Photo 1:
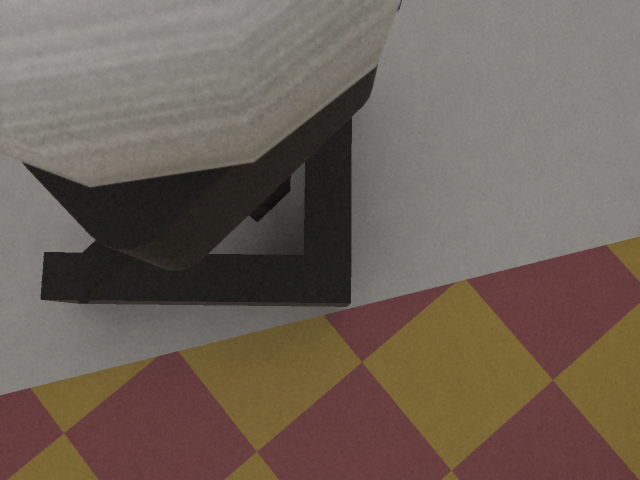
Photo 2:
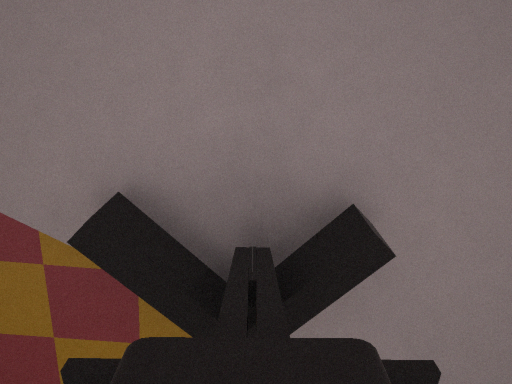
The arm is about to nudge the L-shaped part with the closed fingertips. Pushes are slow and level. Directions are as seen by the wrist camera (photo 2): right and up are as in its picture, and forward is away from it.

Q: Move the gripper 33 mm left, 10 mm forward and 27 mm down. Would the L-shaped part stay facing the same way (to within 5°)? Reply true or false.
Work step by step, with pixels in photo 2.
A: The push goes from [252, 258] to [192, 303].
In photo 2, it goes mostly left.
The center of mass is at [235, 280]. Projected to the push's height, it's at [236, 273].
The push's line passes through the center of mass.
Pushing left, through the center of mass, slides it with almost no turn.
Answer: true
